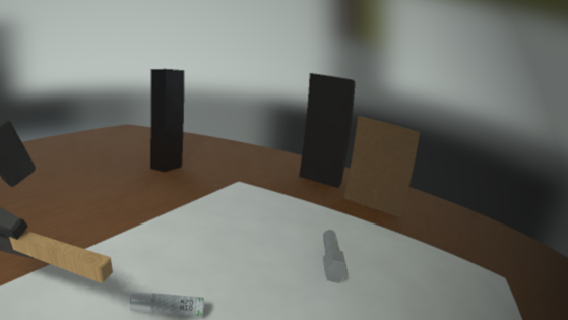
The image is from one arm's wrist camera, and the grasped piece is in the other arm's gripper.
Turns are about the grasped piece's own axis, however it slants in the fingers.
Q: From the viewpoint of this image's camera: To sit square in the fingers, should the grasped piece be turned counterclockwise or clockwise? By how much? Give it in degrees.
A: counterclockwise, 21 degrees

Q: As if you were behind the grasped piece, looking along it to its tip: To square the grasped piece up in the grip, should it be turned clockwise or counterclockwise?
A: clockwise

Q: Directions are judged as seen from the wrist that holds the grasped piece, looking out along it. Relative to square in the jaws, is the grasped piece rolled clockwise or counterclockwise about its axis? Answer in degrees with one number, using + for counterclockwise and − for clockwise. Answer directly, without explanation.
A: +21

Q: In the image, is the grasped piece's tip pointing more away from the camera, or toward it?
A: toward
